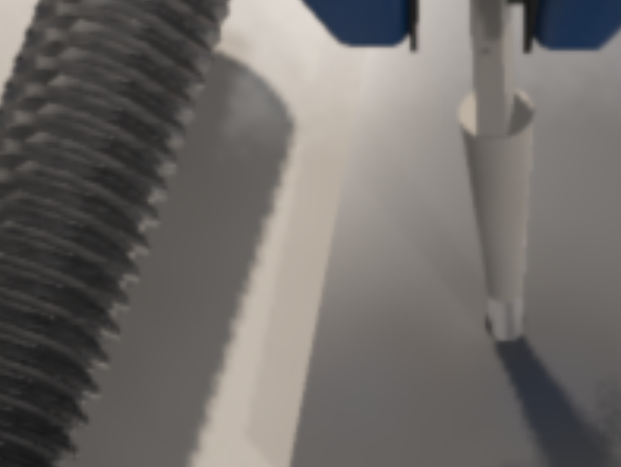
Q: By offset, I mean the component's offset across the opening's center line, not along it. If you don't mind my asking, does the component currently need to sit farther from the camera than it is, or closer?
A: farther
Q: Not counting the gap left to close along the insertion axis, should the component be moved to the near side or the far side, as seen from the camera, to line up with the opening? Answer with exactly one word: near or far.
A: far
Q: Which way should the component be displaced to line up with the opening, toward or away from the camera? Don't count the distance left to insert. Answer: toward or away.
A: away
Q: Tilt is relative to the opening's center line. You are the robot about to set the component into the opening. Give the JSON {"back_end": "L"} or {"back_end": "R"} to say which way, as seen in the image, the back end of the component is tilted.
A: {"back_end": "L"}
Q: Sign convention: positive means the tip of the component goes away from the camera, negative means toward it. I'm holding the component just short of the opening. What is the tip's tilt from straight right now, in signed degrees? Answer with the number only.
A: -19
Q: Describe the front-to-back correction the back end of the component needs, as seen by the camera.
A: Leaning toward the camera
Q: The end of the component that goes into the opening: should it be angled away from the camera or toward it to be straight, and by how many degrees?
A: Away from the camera, 19°
